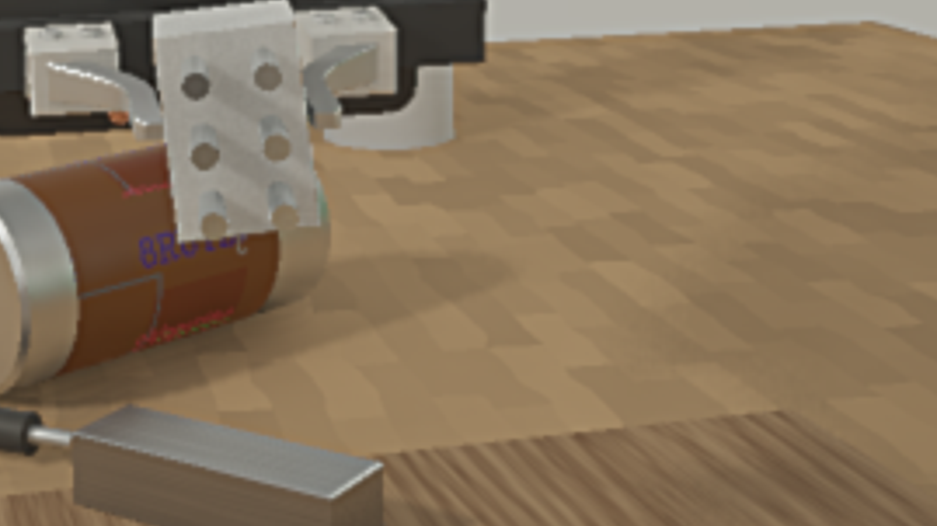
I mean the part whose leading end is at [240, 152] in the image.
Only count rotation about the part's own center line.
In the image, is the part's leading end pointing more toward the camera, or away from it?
toward
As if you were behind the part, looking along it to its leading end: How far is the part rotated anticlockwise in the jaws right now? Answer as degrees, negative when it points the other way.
-4.8
